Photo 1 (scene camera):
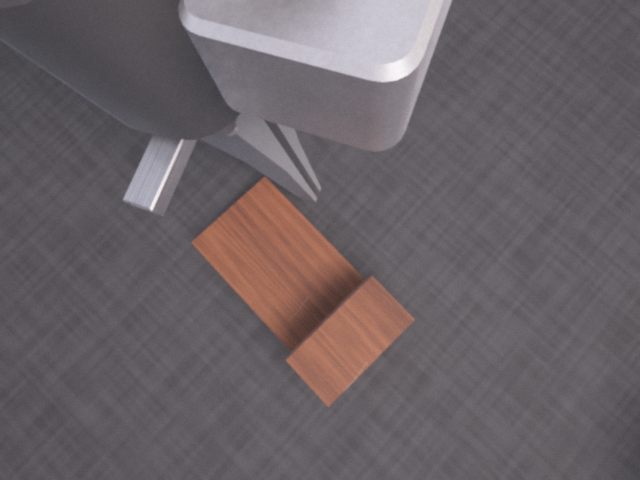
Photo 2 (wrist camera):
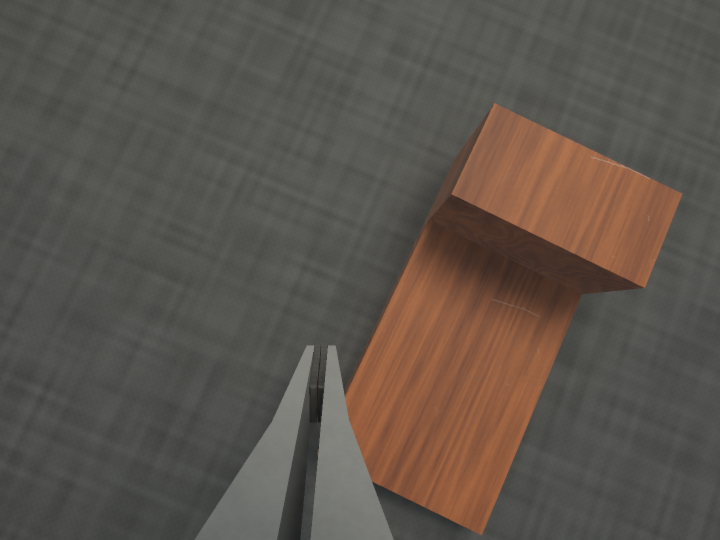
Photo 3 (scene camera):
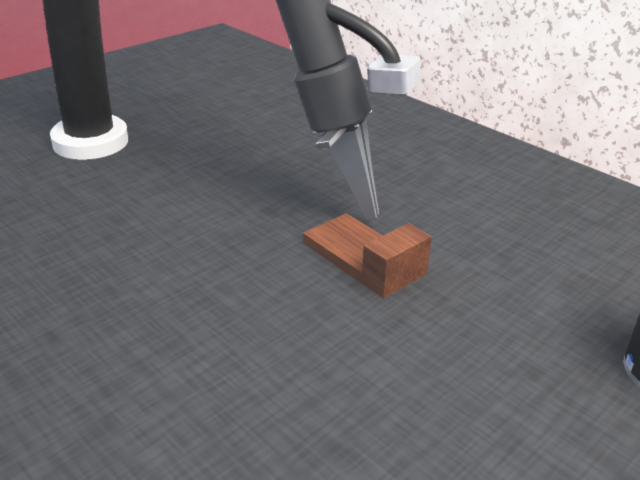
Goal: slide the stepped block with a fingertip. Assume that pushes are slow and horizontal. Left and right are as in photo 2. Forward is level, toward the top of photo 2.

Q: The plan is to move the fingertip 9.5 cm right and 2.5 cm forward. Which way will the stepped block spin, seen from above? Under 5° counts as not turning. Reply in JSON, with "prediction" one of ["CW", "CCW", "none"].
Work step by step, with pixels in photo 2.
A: The push goes from [321, 359] to [605, 283].
In photo 2, it goes mostly right.
The center of mass is at [494, 285].
The push's line passes below the center of mass.
Pushing right, below the center of mass, turns it counterclockwise.
Answer: {"prediction": "CCW"}

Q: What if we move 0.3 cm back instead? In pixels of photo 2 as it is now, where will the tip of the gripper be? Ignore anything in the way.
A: [322, 370]

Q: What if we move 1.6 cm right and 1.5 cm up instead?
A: [376, 364]
